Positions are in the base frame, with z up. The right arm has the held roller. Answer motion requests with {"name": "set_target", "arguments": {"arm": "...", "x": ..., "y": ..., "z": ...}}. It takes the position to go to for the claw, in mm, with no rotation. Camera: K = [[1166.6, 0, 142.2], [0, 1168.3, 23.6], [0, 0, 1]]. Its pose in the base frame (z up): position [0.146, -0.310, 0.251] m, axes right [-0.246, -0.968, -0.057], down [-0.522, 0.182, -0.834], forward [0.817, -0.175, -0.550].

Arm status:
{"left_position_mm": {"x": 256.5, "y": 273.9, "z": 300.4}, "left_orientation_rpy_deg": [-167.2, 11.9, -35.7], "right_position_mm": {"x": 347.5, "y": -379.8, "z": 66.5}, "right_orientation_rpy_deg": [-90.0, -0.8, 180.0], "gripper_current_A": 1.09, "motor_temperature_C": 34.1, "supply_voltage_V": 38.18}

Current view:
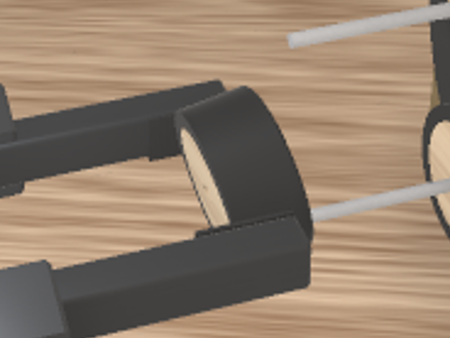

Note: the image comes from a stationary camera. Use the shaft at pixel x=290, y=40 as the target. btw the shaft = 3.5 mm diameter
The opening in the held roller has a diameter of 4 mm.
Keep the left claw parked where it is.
{"name": "set_target", "arguments": {"arm": "left", "x": 256.5, "y": 273.9, "z": 300.4}}
